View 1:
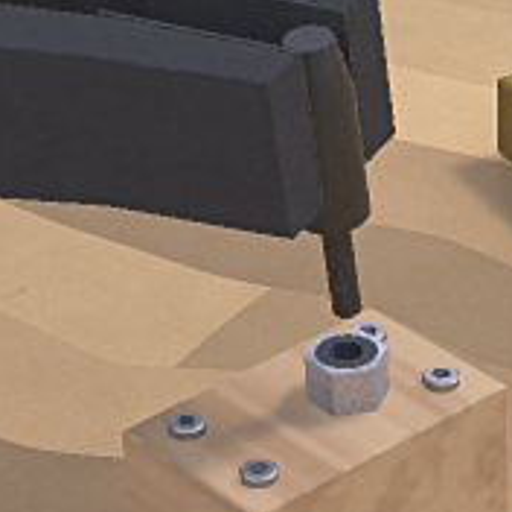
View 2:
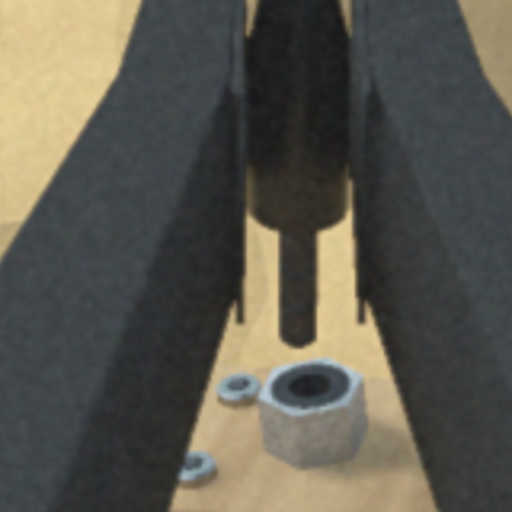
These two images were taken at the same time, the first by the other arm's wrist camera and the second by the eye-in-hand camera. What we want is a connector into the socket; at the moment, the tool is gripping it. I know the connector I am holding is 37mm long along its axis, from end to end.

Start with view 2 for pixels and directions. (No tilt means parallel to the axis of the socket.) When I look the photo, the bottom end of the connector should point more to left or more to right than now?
right

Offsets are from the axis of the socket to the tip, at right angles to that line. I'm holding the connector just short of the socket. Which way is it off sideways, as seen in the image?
Left.

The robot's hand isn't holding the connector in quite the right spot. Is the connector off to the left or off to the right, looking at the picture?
It's off to the left.

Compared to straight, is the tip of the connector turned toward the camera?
No

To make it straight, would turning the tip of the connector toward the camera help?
Yes
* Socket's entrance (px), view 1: (346, 351)
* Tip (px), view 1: (347, 312)
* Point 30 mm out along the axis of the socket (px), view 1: (337, 126)
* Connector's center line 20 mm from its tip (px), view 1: (326, 169)
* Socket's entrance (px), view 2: (310, 386)
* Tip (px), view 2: (298, 341)
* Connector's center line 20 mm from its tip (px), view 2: (298, 149)
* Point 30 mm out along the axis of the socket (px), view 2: (276, 93)
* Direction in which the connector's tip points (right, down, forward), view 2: [-0.02, 0.87, 0.50]
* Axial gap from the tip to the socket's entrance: 5 mm
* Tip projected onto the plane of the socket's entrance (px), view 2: (303, 386)
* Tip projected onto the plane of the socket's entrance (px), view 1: (348, 348)

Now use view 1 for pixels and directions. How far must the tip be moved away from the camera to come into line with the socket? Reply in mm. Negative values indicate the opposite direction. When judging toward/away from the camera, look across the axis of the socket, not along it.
-1
